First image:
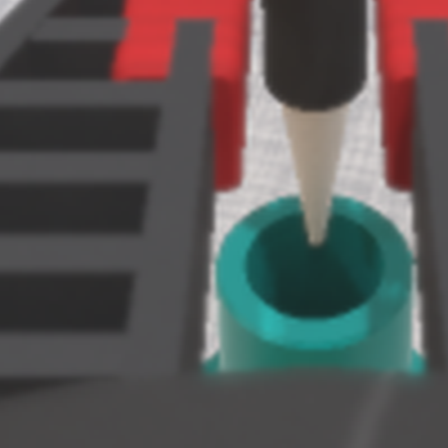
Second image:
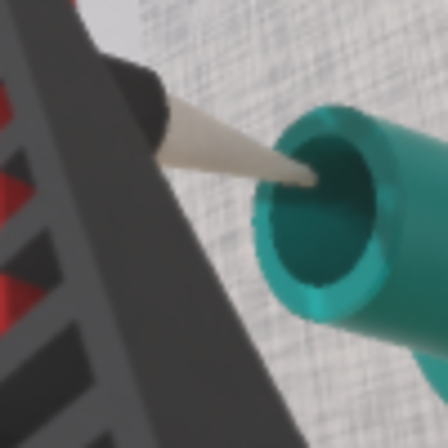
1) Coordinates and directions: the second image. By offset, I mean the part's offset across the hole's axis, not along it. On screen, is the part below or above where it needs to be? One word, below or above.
above

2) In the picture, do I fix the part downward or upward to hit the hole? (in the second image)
Fix it downward in the picture.

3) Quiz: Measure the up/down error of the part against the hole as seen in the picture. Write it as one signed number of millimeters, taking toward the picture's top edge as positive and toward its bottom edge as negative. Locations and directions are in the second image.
+2 mm

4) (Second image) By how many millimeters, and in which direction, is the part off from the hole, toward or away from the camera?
2 mm away from the camera

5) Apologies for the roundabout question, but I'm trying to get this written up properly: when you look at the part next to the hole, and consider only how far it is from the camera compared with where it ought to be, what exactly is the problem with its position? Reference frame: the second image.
It's too far from the camera

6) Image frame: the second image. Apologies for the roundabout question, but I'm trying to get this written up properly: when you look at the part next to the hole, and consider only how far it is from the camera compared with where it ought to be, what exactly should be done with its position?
Move it closer to the camera
